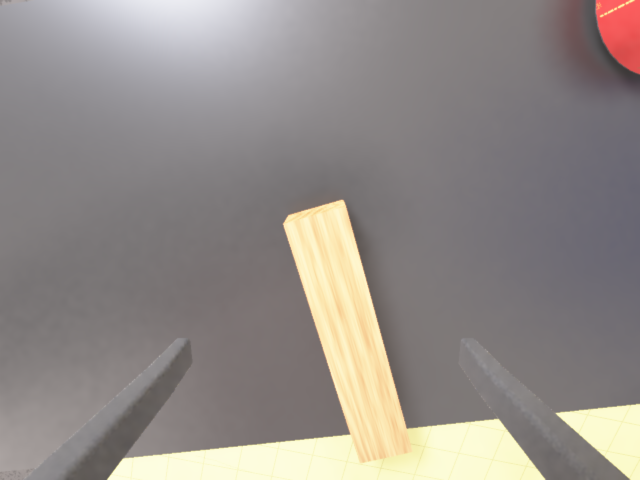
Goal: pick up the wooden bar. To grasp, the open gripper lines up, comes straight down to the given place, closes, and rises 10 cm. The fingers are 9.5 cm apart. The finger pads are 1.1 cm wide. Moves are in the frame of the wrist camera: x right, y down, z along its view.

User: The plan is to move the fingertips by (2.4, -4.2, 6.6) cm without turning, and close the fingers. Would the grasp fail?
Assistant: No.

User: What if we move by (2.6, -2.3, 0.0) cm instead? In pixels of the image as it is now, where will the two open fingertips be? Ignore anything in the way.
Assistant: (264, 286) and (533, 285)

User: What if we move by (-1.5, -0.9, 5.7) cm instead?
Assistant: (203, 298) and (385, 298)

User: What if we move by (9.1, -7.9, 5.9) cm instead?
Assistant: (405, 165) and (587, 164)

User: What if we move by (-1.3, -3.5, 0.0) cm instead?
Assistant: (155, 253) and (423, 252)

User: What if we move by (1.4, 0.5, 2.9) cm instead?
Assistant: (248, 342) and (464, 342)

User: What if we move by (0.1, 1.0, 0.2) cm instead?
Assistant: (197, 377) and (461, 378)
